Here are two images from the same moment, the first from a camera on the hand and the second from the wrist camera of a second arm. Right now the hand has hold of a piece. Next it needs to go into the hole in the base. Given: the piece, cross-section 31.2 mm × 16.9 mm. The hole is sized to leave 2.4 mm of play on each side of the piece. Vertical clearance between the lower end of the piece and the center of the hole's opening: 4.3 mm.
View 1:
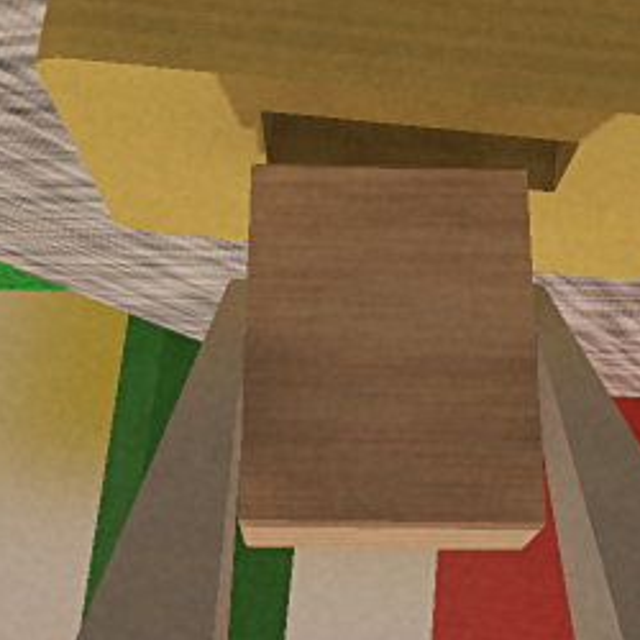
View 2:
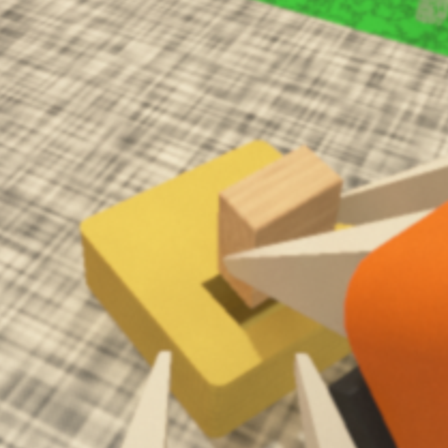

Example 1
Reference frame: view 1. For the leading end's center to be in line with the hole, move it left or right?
right

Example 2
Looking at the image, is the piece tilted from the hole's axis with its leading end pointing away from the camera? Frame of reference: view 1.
yes

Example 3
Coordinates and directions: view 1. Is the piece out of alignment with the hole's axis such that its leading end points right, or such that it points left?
left

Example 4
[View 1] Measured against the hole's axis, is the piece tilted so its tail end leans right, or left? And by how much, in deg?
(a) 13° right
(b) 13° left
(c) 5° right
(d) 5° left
c
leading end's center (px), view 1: (385, 188)
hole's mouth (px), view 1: (414, 153)
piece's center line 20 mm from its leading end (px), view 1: (387, 360)
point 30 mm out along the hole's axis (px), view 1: (393, 416)
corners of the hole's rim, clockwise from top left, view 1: (260, 110), (580, 142), (554, 192), (267, 163)
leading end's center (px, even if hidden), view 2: (274, 265)
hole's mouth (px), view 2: (267, 280)
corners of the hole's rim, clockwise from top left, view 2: (200, 283), (288, 235), (333, 277), (243, 330)
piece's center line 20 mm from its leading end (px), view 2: (277, 226)
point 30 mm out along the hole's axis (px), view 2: (274, 212)
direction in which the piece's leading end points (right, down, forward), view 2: [0.01, 0.68, 0.73]
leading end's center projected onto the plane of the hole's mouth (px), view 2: (272, 274)
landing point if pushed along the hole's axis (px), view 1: (388, 153)
